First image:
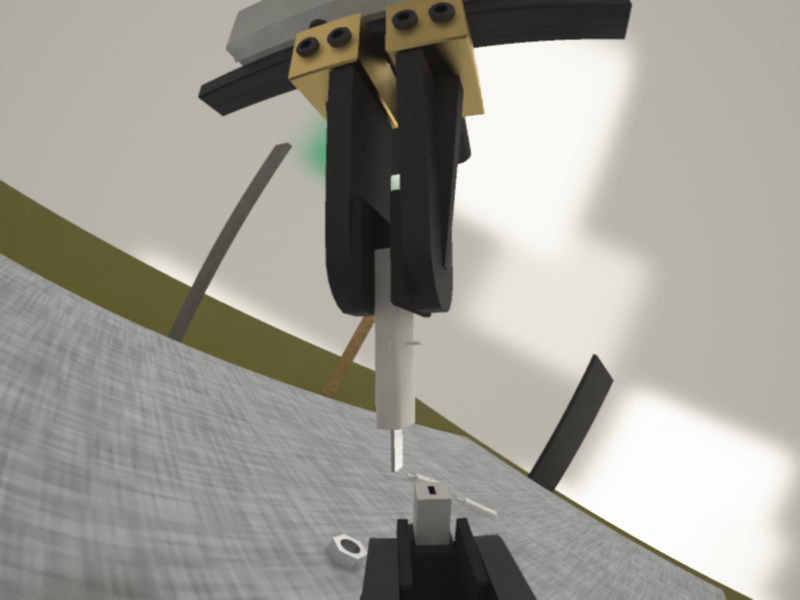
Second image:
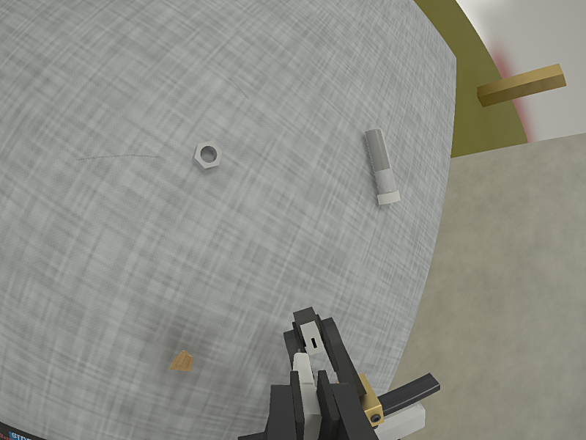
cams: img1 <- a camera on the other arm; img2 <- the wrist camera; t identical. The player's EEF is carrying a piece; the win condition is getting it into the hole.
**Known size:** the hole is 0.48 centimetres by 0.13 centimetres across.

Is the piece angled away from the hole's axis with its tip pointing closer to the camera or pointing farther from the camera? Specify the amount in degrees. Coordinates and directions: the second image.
Farther, 1°
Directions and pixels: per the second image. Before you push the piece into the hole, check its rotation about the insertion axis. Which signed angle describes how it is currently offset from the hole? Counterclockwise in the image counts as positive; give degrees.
-21°
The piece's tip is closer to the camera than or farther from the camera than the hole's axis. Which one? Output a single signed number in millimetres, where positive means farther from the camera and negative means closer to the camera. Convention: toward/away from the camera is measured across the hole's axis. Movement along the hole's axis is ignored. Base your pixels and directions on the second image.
0.1
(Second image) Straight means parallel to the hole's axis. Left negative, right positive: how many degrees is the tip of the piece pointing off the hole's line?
2°
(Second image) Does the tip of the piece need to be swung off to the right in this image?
No.
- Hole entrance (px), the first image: (431, 490)
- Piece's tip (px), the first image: (397, 469)
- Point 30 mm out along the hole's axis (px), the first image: (435, 337)
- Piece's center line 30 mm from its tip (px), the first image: (394, 314)
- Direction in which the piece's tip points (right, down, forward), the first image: [0.01, 0.99, -0.15]
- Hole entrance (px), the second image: (314, 343)
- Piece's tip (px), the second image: (298, 353)
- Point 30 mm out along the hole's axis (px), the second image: (330, 386)
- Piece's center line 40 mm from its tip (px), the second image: (309, 424)
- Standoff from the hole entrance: 4.4 mm
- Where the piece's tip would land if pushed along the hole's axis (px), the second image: (297, 348)
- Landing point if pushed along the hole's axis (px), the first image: (396, 490)
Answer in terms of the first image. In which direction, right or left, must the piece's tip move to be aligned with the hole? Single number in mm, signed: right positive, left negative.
6.8
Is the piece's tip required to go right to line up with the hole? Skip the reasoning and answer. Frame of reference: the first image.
Yes
